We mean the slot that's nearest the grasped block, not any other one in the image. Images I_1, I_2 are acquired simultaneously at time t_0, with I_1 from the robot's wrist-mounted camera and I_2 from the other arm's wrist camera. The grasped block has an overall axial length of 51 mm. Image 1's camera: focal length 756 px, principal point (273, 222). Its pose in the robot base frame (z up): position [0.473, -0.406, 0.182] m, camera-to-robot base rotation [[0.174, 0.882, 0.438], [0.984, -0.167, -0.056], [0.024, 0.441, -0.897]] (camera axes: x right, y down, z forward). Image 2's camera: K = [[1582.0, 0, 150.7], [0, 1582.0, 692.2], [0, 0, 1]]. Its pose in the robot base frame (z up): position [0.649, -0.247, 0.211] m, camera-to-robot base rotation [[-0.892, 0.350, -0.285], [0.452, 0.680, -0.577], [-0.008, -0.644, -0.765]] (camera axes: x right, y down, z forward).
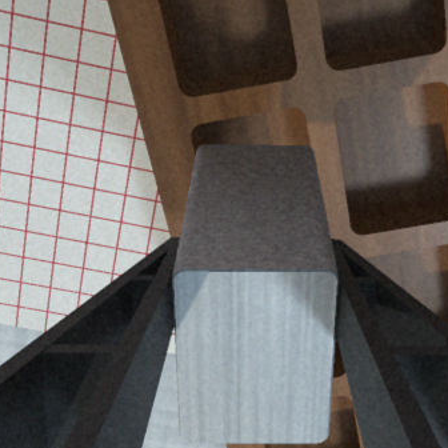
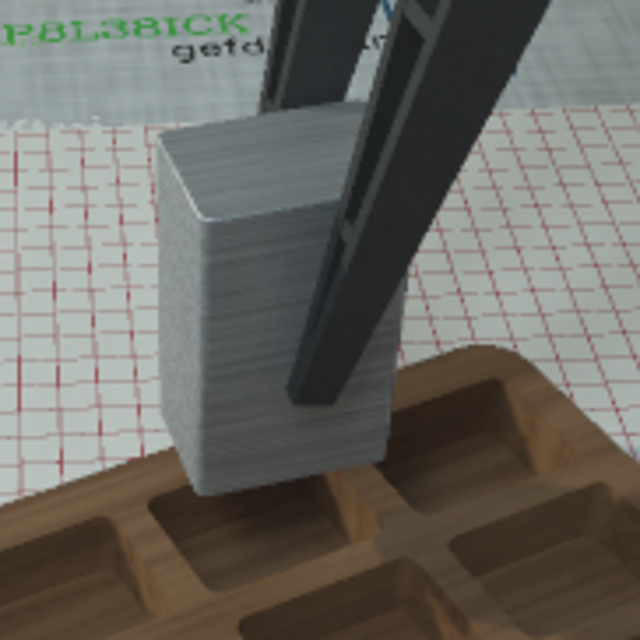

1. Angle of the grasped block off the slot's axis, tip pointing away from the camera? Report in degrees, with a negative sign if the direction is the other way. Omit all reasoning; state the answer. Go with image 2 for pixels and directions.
0
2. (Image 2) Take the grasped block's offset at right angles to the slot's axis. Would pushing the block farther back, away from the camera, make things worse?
Yes
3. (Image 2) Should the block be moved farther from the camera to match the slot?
No
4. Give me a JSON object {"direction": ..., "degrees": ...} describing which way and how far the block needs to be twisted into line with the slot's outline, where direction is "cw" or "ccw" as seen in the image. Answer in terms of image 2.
{"direction": "ccw", "degrees": 11}
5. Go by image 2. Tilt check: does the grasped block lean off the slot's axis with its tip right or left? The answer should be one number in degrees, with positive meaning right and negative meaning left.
0
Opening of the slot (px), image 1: (260, 186)
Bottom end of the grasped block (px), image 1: (254, 216)
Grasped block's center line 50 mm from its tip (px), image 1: (255, 359)
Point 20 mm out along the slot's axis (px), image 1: (260, 224)
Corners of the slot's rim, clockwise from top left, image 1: (188, 125), (304, 105), (326, 241), (219, 259)
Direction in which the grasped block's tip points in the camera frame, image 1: [-0.02, -0.44, 0.90]
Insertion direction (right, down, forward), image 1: [-0.02, -0.44, 0.90]
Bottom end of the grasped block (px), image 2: (270, 433)
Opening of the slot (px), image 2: (265, 515)
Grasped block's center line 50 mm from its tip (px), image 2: (286, 160)
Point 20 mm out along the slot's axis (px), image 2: (270, 426)
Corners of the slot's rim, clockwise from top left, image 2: (141, 500), (312, 440), (390, 530), (212, 597)
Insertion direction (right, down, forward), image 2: [0.01, 0.64, 0.76]
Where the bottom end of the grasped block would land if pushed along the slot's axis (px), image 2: (265, 510)
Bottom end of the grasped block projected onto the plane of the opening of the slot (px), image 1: (254, 183)
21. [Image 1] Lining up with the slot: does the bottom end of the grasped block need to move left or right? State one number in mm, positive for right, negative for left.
+1
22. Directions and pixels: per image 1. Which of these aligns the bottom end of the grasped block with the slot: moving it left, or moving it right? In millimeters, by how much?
Right, 1 mm
